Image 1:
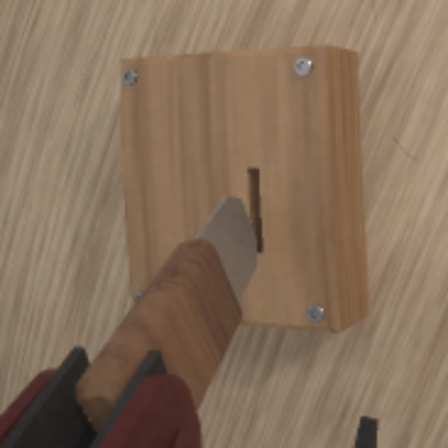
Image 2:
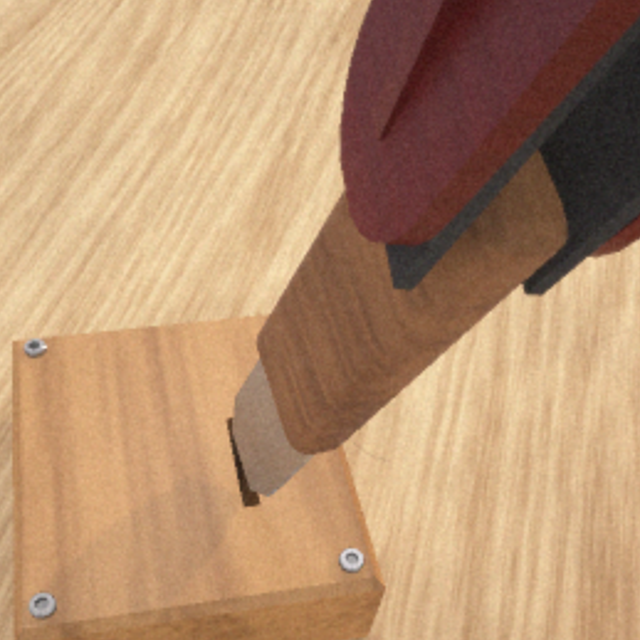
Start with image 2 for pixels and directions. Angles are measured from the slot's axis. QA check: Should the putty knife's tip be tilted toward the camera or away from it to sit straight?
The tip should be tilted 16° toward the camera.
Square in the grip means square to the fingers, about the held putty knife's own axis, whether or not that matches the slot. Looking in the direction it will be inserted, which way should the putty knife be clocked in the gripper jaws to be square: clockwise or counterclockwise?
Clockwise
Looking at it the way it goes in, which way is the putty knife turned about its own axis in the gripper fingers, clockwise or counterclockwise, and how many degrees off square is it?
10° counterclockwise
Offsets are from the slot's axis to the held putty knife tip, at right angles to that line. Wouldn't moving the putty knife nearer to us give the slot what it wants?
No
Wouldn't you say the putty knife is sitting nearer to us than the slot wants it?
Yes
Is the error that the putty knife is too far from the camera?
No
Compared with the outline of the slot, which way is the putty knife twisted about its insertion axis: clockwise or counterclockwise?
It's twisted counterclockwise.
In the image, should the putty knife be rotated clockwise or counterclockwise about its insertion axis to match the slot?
clockwise
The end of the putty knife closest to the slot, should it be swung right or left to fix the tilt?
It should be swung right.
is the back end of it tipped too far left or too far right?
right
